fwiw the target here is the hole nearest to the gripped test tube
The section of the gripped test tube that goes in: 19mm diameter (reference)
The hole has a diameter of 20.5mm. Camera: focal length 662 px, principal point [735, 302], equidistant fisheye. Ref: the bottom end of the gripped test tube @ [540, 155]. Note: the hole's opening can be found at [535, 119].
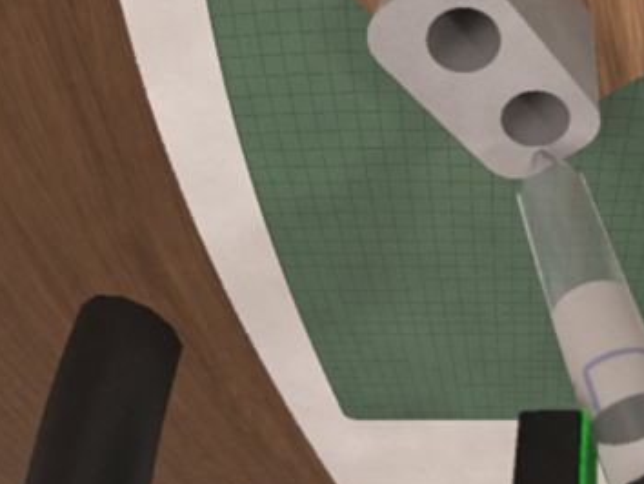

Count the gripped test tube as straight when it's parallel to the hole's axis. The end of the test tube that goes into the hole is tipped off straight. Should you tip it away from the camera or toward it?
toward
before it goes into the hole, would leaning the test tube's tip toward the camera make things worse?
no
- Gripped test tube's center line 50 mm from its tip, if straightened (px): [539, 290]
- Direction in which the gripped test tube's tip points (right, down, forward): [-0.40, -0.73, 0.56]
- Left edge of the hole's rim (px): [500, 119]
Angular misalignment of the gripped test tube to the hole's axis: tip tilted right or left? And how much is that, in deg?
Left, 12 degrees
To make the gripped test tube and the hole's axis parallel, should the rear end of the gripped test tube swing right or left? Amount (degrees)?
Left, 12 degrees
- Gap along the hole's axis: 8 mm
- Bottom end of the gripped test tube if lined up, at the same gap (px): [534, 136]
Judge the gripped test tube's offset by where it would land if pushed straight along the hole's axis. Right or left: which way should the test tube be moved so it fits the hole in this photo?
left
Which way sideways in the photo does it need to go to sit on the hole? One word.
left
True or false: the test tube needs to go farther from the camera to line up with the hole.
False
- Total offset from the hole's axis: 7 mm
